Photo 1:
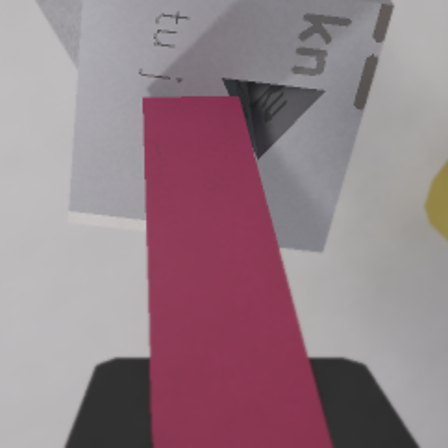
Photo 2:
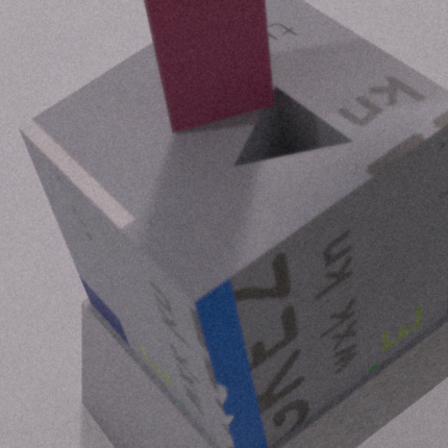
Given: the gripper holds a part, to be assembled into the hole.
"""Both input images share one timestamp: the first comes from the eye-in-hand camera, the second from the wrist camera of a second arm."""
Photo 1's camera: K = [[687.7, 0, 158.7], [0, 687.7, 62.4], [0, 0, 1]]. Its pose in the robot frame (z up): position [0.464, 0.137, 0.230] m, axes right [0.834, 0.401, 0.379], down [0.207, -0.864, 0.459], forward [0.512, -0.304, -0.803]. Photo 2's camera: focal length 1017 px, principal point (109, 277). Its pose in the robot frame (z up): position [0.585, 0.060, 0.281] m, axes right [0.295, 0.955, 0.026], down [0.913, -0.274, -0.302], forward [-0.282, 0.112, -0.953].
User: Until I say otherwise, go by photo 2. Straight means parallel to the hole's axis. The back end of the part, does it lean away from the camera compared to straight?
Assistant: No

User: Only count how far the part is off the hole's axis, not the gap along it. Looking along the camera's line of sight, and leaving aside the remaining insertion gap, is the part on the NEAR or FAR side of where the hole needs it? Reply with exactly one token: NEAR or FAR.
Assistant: FAR

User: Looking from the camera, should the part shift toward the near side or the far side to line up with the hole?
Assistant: Near side

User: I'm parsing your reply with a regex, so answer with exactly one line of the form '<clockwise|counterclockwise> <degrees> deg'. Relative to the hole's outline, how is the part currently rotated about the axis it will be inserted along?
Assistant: counterclockwise 6 deg

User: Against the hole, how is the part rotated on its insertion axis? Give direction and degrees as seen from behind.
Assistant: Anticlockwise 6°

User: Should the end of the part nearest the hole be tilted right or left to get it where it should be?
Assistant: right

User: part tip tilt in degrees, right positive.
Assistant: -2

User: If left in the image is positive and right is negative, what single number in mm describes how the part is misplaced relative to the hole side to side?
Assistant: +9.0 mm

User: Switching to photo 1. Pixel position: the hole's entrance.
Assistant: (268, 110)

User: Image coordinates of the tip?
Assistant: (189, 120)

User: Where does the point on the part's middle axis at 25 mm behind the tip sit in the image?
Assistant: (204, 229)

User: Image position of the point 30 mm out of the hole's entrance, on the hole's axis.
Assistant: (292, 241)

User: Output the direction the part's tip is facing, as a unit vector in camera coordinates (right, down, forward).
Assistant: [-0.04, -0.47, 0.88]

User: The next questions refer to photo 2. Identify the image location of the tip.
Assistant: (216, 98)

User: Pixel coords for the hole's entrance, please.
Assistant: (286, 130)

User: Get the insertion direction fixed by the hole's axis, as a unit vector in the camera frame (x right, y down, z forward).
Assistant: [0.23, 0.60, 0.76]

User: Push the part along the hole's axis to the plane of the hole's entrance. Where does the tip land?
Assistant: (216, 101)

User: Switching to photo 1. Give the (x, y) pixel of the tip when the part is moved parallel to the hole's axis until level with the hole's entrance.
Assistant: (189, 117)

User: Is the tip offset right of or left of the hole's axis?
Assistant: left

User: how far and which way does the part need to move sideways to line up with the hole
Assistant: 12.3 mm right
